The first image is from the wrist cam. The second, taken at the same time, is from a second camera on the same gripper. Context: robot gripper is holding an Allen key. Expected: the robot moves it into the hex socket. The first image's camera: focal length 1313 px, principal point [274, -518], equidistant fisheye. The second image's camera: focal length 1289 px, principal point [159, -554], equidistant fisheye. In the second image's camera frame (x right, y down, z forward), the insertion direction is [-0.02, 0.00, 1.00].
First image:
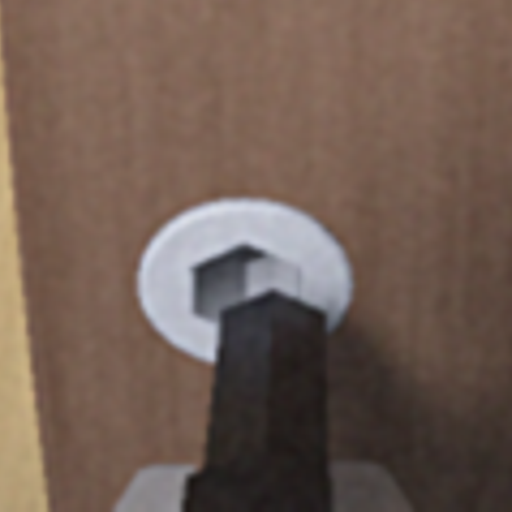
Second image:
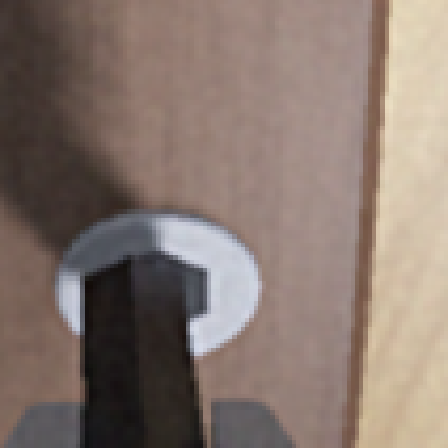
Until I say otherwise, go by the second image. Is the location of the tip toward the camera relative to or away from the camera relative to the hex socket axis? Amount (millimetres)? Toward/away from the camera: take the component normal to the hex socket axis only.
toward, 2.0 mm
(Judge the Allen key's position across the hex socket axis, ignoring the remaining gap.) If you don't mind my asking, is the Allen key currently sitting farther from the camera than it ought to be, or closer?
closer
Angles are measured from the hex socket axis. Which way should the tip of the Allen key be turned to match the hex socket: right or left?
Right
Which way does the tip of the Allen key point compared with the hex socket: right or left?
Left
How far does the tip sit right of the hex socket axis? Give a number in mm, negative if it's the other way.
-2.1
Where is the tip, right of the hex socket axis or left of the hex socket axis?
left
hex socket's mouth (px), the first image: [245, 291]
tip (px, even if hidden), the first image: [273, 329]
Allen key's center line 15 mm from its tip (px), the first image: [268, 452]
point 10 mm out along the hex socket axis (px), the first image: [245, 366]
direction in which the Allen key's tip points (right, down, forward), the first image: [0.02, 0.00, 1.00]
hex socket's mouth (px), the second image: [157, 293]
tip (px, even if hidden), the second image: [131, 294]
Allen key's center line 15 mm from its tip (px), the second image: [140, 414]
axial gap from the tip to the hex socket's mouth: 2.7 mm
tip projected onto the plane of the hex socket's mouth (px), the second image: [131, 275]
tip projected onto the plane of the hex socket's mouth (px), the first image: [273, 310]
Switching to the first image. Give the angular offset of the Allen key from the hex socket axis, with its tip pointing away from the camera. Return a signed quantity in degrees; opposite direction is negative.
0.0
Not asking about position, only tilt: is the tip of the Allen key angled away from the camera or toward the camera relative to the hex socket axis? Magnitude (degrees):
0.0 deg
